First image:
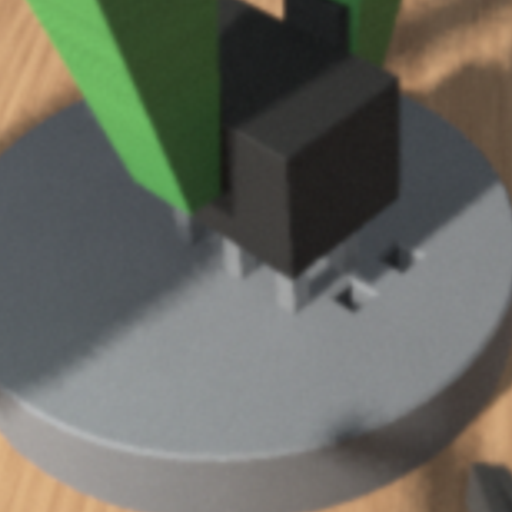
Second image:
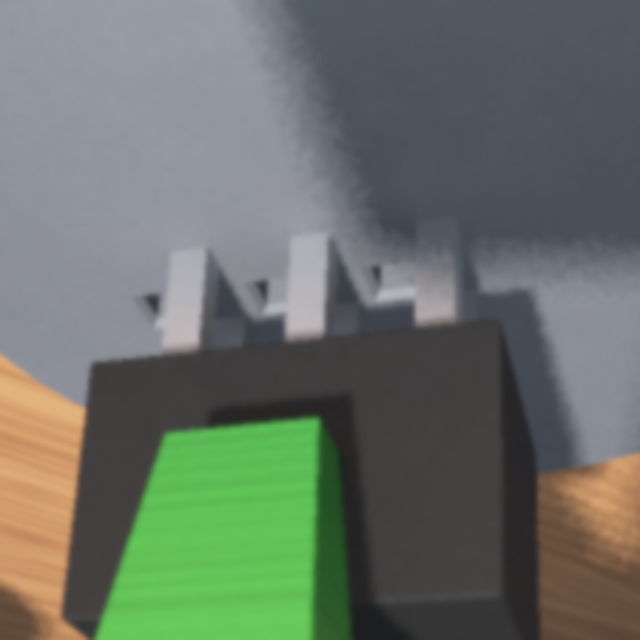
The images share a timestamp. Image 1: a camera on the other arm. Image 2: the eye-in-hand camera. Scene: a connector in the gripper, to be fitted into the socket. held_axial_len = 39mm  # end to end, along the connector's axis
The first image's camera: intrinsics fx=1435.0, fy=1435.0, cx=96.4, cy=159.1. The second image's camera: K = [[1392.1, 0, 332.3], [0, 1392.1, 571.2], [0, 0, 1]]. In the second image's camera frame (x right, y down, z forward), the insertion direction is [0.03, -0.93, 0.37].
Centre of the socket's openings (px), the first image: (322, 242)
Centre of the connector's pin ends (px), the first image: (266, 250)
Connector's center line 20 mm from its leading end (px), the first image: (259, 162)
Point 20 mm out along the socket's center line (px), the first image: (319, 153)
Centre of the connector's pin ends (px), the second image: (330, 281)
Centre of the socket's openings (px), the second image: (297, 326)
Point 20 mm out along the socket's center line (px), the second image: (290, 500)
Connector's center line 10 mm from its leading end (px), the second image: (326, 369)
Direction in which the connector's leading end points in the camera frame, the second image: [0.04, -0.92, 0.38]
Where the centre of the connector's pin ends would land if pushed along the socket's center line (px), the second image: (330, 278)
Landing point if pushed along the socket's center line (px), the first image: (266, 252)
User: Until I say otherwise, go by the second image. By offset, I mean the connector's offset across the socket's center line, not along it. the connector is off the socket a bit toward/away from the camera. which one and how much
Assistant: toward, 9.3 mm
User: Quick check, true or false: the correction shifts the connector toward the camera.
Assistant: False
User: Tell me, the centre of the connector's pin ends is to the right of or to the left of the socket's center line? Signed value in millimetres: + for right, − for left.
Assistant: 3.2
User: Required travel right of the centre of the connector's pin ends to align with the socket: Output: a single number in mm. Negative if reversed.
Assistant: -3.2
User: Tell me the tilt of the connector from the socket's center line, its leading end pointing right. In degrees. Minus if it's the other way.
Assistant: 1
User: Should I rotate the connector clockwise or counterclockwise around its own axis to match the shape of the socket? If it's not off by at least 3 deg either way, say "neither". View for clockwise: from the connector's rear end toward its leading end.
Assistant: neither
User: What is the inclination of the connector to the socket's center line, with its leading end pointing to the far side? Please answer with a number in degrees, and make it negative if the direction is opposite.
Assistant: 1
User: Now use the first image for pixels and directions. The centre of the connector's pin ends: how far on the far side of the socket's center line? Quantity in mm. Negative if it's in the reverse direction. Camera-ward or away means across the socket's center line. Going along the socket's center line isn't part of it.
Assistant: -1.7
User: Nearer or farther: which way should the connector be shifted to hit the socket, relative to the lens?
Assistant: Farther
